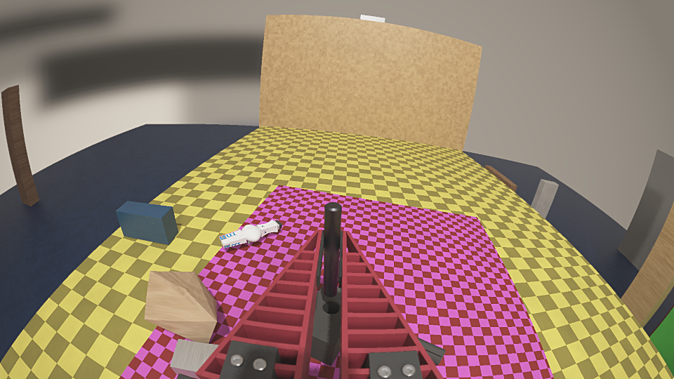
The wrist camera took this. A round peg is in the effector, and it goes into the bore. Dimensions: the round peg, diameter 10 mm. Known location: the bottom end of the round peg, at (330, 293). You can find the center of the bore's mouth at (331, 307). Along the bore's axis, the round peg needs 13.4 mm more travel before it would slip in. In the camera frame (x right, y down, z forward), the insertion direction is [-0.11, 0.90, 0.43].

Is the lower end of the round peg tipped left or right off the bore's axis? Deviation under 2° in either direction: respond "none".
Right
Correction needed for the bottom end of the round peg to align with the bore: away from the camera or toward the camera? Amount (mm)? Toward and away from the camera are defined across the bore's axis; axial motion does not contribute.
Toward, 2 mm
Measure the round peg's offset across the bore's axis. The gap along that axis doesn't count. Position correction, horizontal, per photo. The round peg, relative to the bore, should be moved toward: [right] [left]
Right
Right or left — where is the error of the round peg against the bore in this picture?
Left
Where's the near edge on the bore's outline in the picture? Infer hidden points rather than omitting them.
(330, 313)
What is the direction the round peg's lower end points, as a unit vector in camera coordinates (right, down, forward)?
[-0.05, 0.90, 0.43]
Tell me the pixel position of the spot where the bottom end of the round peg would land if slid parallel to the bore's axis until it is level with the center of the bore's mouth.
(328, 304)
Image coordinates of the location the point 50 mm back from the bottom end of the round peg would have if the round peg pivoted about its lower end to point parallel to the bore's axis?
(336, 237)
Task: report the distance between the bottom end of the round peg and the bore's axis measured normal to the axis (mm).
3 mm
